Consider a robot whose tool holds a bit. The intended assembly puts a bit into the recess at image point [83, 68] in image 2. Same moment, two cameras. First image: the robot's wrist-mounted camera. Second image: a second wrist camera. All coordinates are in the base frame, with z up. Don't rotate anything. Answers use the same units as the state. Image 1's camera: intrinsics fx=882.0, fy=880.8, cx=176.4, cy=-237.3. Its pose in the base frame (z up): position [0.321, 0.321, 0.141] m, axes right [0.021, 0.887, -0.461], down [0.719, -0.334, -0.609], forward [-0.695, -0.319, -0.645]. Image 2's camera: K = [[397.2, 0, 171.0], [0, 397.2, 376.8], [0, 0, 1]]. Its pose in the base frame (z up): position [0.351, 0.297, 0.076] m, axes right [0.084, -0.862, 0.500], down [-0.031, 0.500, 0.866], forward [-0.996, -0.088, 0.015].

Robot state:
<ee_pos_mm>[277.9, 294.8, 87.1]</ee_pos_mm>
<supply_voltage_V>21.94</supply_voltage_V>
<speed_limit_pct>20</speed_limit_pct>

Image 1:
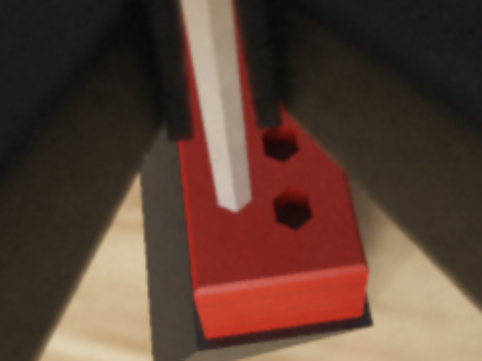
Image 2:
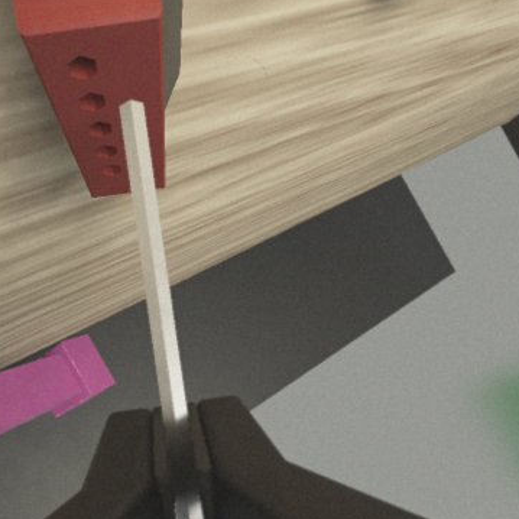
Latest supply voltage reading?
21.94 V
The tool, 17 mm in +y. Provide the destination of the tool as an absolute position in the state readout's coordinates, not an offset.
[277.9, 311.8, 87.1]
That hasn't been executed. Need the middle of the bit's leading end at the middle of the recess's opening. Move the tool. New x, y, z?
[277.7, 298.7, 77.0]
